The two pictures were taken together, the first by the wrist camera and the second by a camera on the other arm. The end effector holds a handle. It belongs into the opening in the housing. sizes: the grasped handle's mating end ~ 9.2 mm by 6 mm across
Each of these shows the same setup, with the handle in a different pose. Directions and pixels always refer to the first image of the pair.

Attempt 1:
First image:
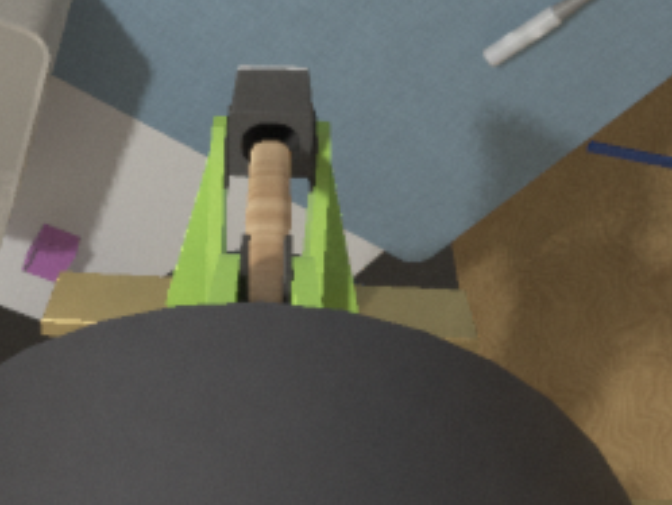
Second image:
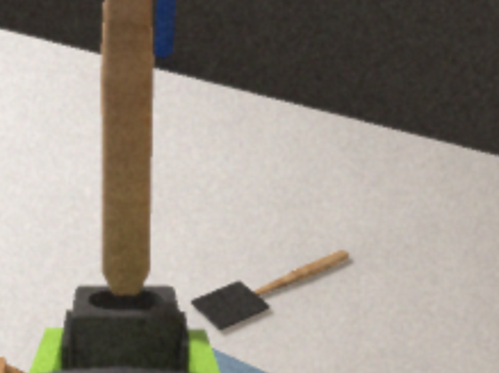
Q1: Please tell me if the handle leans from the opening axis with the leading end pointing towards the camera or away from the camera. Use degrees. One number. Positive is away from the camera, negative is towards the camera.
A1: 0
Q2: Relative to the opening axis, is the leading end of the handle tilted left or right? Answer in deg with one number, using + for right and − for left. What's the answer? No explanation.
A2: 0
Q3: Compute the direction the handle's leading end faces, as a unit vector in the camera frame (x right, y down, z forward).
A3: [0.01, -0.45, 0.89]

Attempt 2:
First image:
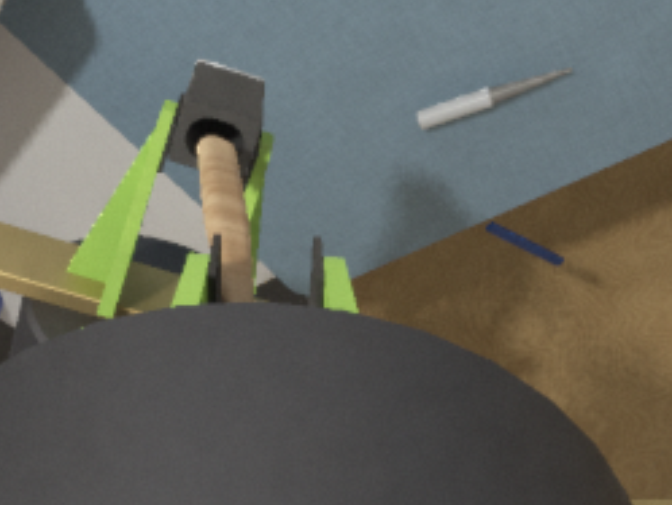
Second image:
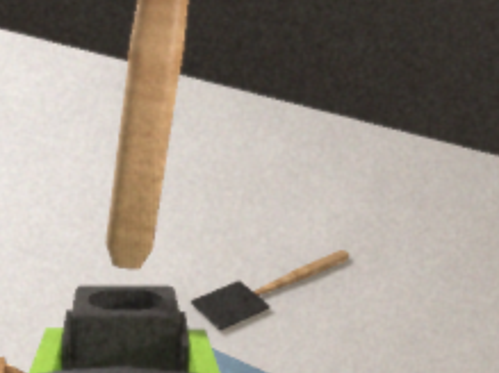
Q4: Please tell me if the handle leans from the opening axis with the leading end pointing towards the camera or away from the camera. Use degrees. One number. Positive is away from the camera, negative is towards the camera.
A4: -1
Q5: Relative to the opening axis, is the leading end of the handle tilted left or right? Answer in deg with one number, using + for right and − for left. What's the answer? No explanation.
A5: -7
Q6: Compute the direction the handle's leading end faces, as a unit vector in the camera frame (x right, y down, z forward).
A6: [-0.11, -0.47, 0.88]
